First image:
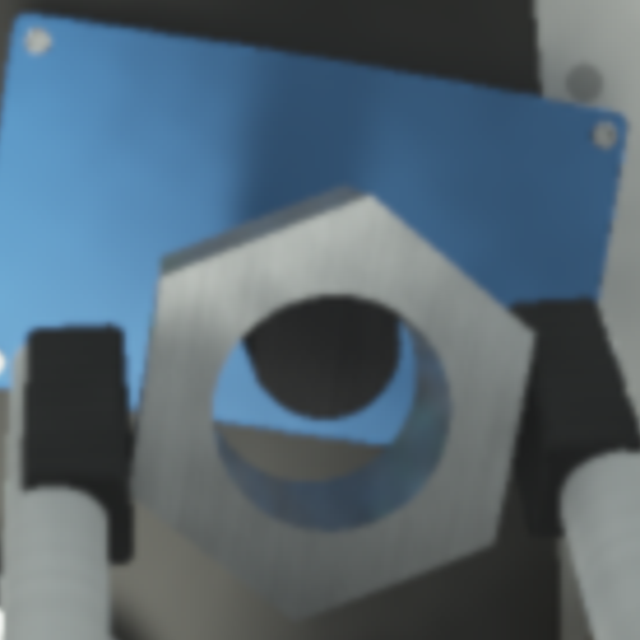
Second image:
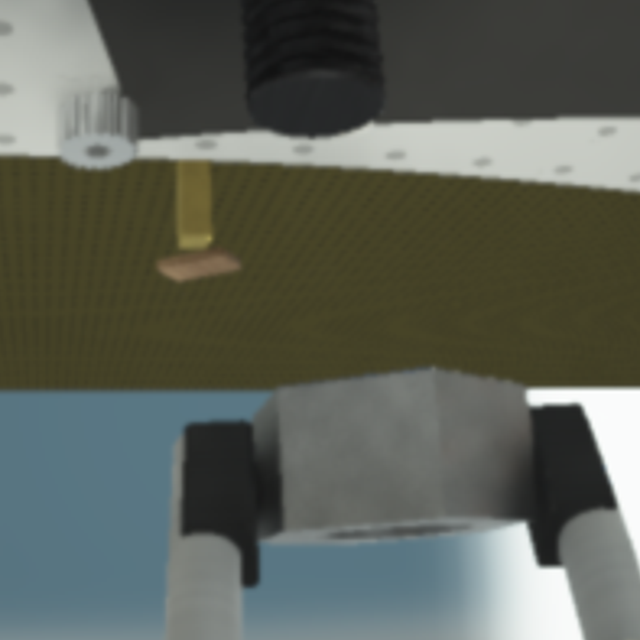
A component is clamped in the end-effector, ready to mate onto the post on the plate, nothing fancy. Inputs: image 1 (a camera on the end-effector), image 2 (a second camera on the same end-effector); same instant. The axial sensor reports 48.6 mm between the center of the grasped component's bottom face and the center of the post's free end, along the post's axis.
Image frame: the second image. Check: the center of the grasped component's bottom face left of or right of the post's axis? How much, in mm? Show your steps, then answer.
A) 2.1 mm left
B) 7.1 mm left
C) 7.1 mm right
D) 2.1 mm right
Leading end at (385, 401), post at (317, 109)
Gap along the axis ≈ 48.6 mm
Pushed straight on, it lands at (361, 120)
Its miss has a component of 42.7 px right
Scale that way ≈ 5.98 px/mm
Offset = 42.7 / 5.98 = 7.1 mm
Final answer: C
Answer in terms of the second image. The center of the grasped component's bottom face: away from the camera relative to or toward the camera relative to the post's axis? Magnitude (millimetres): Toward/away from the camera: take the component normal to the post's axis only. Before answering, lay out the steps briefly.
Leading end at (385, 401), post at (317, 109)
Gap along the axis ≈ 48.6 mm
Pushed straight on, it lands at (361, 120)
Its miss has a component of 14.0 px away from the camera
Scale that way ≈ 2.75 px/mm
Offset = 14.0 / 2.75 = 5.1 mm
Final answer: away, 5.1 mm
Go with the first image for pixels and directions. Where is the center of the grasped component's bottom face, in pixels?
(311, 378)
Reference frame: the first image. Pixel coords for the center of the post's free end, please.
(326, 345)
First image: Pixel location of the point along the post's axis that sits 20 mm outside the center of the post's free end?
(344, 369)
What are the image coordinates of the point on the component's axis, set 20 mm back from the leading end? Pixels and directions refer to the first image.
(332, 414)
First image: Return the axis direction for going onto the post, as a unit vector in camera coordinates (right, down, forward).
[0.01, -0.12, 0.99]
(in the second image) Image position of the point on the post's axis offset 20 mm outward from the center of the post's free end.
(325, 221)
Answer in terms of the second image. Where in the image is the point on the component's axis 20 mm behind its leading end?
(393, 530)
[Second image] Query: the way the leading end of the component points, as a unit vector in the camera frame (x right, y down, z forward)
[-0.05, -0.98, 0.21]
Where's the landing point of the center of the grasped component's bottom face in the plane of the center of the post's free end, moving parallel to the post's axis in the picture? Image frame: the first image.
(275, 318)
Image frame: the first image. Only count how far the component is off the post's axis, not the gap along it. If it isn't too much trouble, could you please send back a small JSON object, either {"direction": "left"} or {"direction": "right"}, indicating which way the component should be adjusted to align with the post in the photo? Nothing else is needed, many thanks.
{"direction": "right"}
